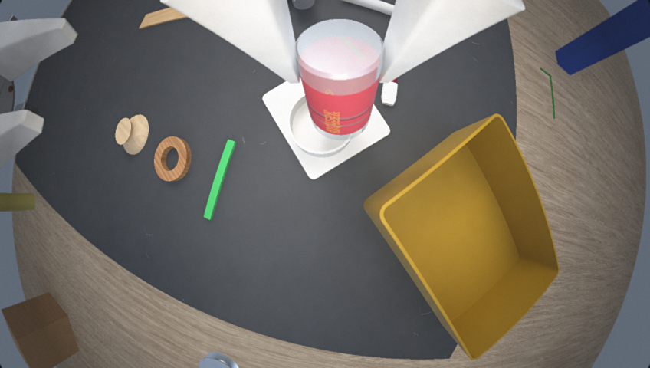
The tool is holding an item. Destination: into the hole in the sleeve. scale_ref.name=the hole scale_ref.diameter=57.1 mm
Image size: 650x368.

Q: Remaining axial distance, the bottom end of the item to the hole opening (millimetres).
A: Can't tell exactly at this size: about 4 to 26 mm. A closer look would help.
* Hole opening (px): [321, 119]
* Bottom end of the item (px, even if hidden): [340, 114]
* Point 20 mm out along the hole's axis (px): [320, 112]
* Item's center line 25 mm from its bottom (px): [340, 97]
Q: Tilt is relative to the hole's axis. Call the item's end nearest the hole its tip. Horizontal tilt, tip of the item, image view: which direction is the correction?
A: Left
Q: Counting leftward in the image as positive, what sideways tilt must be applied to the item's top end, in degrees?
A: -3°
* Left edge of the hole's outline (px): [289, 120]
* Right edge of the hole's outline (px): [353, 120]
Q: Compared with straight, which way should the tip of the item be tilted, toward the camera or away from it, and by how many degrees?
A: Away from the camera, 12°
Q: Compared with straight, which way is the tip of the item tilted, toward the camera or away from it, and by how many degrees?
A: Toward the camera, 12°
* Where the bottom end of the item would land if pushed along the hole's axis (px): [339, 119]
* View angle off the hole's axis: 17°
